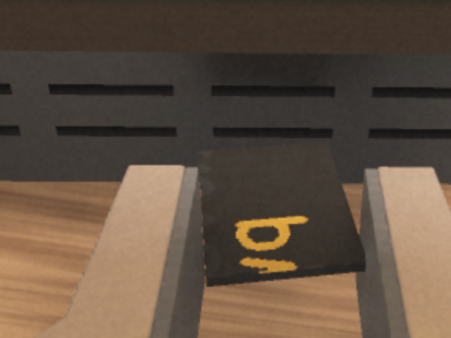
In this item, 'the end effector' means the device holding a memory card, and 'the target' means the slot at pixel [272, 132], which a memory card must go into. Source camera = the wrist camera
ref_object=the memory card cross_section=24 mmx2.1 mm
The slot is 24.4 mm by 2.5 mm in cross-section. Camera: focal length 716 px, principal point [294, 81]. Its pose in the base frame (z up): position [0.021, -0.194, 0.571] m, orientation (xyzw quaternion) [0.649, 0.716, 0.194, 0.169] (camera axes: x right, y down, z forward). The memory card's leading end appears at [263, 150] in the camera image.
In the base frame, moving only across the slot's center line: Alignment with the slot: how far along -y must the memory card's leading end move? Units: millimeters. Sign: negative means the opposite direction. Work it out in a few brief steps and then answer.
Move right ≈ 1.7 mm, along [-0.05, 1.00, 0.00]
Move to the far side ≈ 4.3 mm, along [1.00, 0.05, 0.00]
y: 1.7 × 1.0 + 4.3 × 0.05 = 1.9 mm
=> -1.9
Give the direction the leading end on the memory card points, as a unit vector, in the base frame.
[0.02, -0.14, -0.99]
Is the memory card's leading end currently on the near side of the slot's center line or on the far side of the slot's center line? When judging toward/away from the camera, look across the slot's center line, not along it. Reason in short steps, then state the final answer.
Leading end at [263, 150], slot at [272, 132]
Gap along the axis ≈ 12.5 mm
Pushed straight in, it lands at [265, 114]
Its miss has a component of 18.0 px to the near side
Scale that way ≈ 4.14 px/mm
Offset = 18.0 / 4.14 = 4.3 mm
=> near side
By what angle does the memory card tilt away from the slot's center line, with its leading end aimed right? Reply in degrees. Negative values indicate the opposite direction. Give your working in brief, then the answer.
Leading end at [263, 150]
30 mm back along its center line: [286, 265]
If it were straight, that would be at [257, 267]
The difference has a component of 28.0 px right
At about 6.7 px/mm, that's 28.0 / 6.7 = 4.2 mm
Its rear end leans asin(4.2 / 30) = 8° that way, so its leading end points left
=> -8
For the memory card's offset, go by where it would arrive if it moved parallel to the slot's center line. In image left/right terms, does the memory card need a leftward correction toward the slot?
No
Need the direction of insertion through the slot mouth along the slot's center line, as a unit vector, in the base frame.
[0.00, 0.00, -1.00]
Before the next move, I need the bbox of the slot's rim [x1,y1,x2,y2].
[212, 127, 332, 138]
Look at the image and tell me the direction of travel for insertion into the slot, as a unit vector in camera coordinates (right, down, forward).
[-0.01, -0.50, 0.87]
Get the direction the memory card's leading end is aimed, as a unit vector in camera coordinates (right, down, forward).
[-0.15, -0.49, 0.86]
